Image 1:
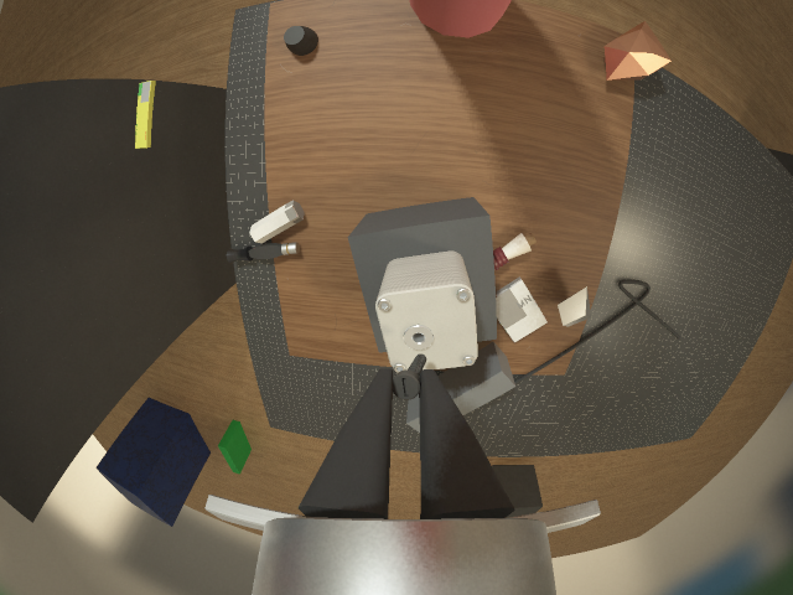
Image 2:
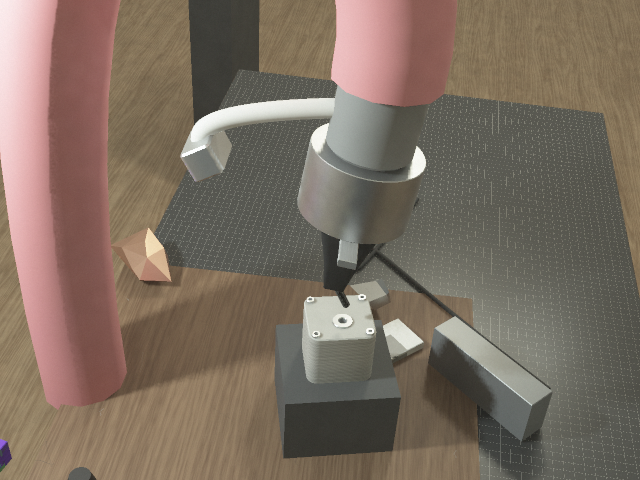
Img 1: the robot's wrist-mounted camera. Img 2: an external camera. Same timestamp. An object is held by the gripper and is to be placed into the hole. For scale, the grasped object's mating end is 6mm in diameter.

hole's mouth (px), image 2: (342, 320)
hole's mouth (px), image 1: (418, 338)
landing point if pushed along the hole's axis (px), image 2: (345, 319)
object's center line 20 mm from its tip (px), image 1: (413, 372)
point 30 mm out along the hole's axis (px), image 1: (416, 376)

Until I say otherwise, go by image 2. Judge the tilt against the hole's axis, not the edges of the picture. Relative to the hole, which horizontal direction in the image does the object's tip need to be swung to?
Left

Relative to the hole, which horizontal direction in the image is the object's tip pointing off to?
Right
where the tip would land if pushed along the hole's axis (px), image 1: (421, 341)
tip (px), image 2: (346, 305)
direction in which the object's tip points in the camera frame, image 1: [0.23, -0.10, 0.97]
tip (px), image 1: (421, 359)
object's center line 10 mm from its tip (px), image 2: (342, 297)

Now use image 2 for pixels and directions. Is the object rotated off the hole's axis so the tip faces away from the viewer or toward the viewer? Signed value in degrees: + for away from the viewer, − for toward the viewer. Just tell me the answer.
+10

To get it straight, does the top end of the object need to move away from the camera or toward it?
Away
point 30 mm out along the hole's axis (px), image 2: (345, 291)

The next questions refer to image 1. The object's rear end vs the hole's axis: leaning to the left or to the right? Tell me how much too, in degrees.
left, 9°
